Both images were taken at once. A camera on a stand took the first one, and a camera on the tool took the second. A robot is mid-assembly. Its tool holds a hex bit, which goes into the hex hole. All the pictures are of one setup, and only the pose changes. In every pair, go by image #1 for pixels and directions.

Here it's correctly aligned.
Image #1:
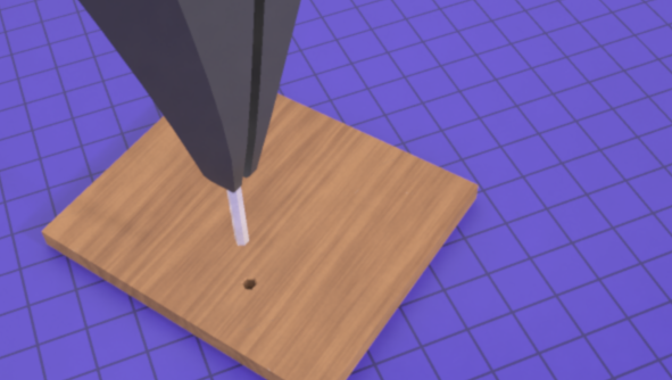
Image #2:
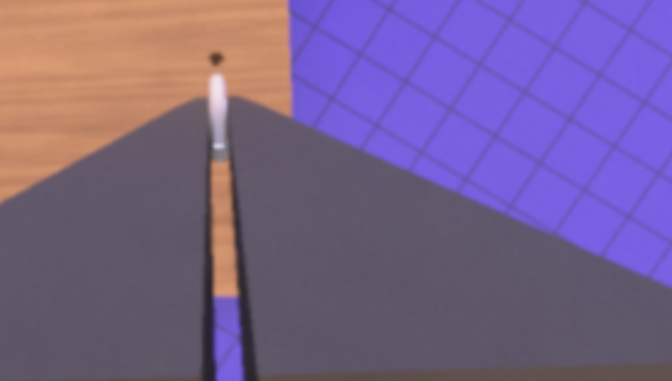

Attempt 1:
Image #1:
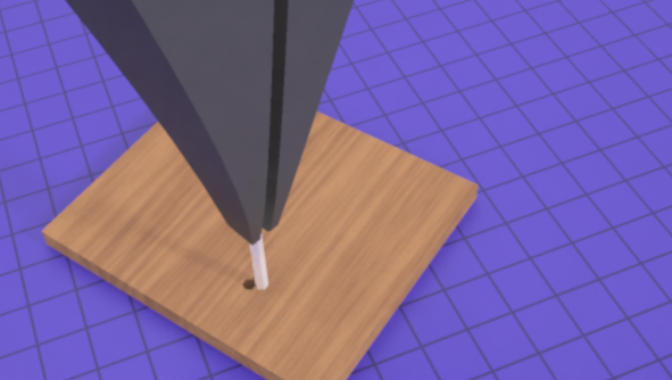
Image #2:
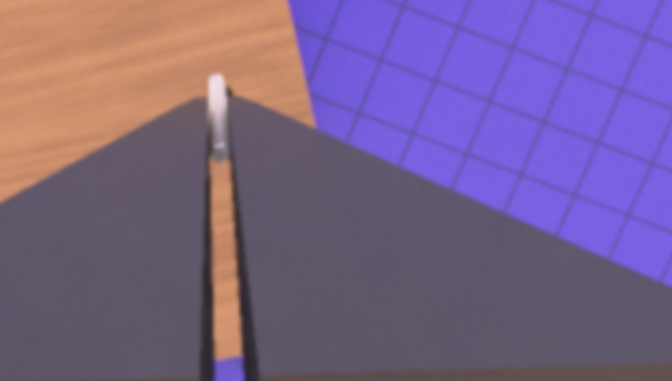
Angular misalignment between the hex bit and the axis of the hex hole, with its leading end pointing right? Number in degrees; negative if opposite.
0

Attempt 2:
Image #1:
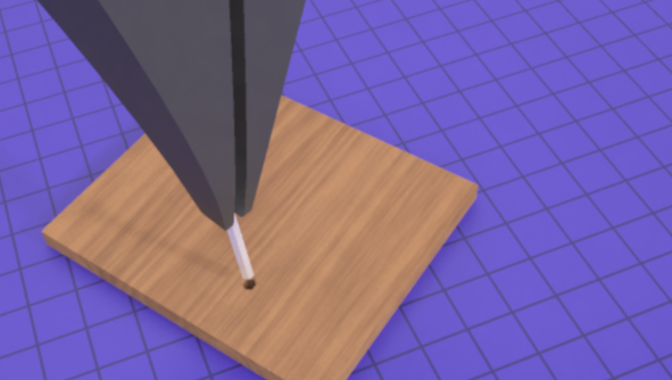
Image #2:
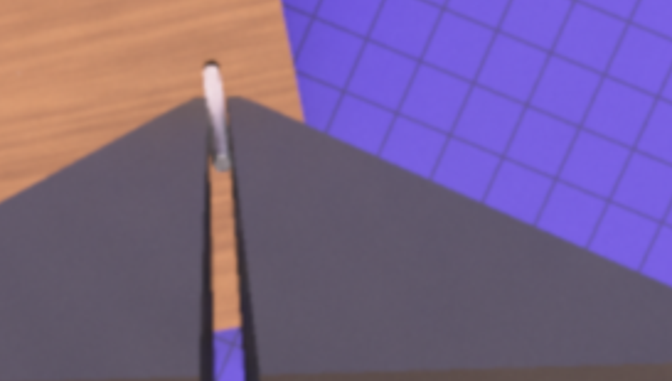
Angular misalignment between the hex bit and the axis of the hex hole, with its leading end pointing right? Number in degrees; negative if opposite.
+5
